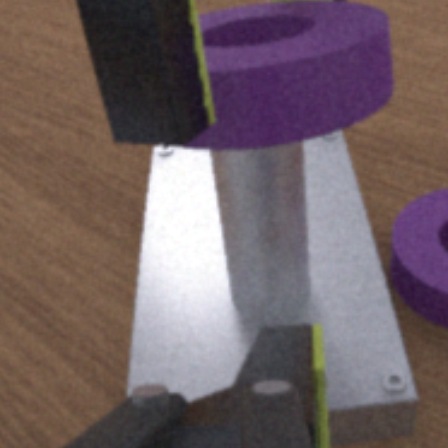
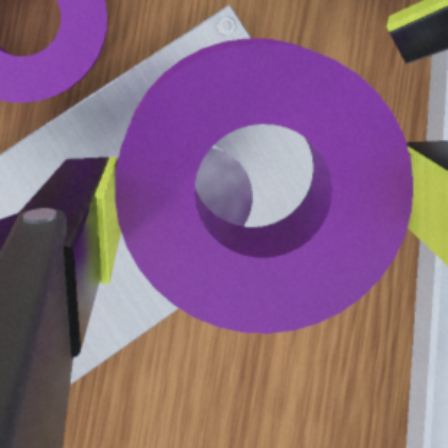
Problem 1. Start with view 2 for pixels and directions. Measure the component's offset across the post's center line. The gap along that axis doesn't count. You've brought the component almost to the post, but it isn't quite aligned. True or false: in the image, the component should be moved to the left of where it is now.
True

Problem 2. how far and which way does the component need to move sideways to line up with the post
9 mm left

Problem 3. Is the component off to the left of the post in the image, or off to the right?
It's off to the right.

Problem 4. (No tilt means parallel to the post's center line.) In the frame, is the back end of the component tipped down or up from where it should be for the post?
down

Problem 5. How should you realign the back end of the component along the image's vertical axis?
Tilt it up

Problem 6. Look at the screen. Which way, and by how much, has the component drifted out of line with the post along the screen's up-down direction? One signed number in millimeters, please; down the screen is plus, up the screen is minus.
-9 mm

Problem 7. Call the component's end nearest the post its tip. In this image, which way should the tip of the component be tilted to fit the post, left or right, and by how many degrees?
Left, 6 degrees
